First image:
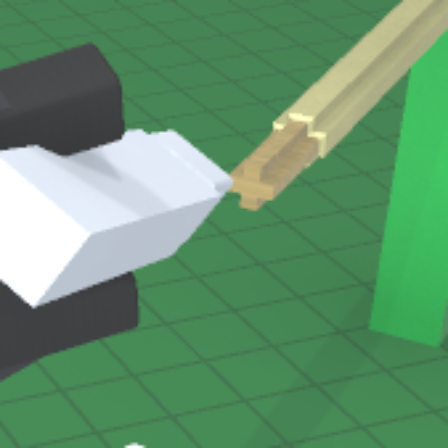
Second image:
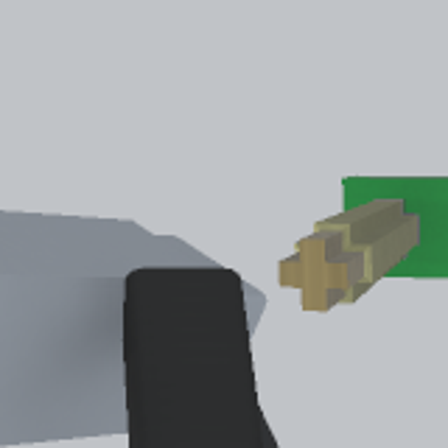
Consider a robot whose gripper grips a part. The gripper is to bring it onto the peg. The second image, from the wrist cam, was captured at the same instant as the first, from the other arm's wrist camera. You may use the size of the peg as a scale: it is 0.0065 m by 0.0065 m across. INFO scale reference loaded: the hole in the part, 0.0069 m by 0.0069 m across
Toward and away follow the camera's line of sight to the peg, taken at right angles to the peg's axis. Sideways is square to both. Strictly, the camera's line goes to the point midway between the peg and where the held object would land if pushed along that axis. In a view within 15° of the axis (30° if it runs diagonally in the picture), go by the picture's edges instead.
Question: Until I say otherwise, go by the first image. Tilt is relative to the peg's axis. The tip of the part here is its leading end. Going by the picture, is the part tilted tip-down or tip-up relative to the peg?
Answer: tip-down

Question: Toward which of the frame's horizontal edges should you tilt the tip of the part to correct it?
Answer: Toward the top edge

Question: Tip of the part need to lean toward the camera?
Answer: Yes

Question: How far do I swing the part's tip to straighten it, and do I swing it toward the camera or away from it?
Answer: 18°, toward the camera

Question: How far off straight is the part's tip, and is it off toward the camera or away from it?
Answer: 18°, away from the camera

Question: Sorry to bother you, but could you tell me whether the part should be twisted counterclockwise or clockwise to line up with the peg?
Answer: Counterclockwise

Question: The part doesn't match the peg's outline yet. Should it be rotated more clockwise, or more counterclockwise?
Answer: It should be rotated more counterclockwise.

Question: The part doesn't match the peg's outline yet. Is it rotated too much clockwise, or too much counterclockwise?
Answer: It's rotated too much clockwise.

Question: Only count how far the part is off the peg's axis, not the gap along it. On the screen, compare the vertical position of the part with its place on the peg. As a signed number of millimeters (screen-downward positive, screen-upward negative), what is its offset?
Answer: -6.7 mm

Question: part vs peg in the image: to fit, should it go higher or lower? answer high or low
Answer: low

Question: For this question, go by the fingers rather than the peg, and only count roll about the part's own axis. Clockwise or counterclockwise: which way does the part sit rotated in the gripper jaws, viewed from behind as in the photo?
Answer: Clockwise

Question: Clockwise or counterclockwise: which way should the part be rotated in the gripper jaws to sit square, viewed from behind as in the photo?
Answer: Counterclockwise
